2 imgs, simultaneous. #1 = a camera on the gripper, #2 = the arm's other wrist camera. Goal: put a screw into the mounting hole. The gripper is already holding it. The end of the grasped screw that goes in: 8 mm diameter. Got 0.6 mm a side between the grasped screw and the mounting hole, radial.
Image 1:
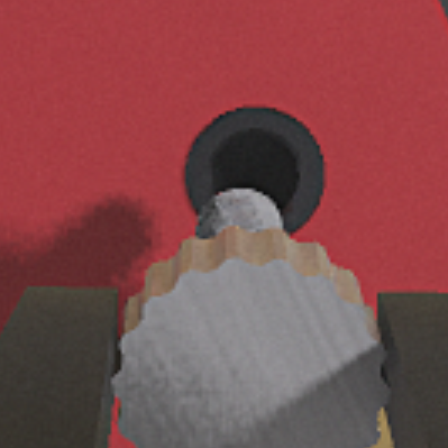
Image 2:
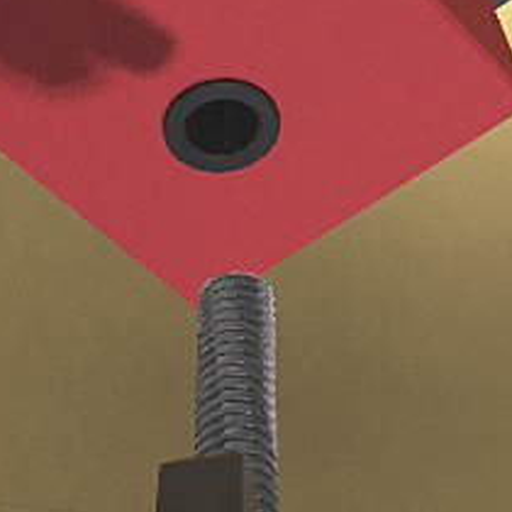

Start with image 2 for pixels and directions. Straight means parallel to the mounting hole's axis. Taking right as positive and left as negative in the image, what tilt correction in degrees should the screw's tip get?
-5°
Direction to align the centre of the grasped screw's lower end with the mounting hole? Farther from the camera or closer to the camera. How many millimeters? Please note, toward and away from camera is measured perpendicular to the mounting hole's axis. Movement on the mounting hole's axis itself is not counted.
farther, 2.4 mm
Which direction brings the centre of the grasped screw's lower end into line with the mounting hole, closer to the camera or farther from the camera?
farther
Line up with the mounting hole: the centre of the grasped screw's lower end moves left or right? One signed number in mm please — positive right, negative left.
0.3
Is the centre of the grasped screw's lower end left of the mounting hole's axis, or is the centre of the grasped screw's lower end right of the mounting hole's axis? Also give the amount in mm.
left, 0.3 mm
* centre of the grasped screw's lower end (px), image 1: [239, 229]
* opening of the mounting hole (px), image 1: [255, 177]
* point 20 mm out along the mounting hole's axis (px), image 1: [263, 215]
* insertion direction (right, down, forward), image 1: [0.00, -0.14, 0.99]
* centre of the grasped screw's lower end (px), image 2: [236, 295]
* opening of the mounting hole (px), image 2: [222, 130]
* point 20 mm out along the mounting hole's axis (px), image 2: [235, 260]
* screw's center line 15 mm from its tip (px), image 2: [235, 428]
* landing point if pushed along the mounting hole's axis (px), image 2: [218, 116]
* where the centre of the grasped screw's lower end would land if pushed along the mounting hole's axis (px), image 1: [232, 176]
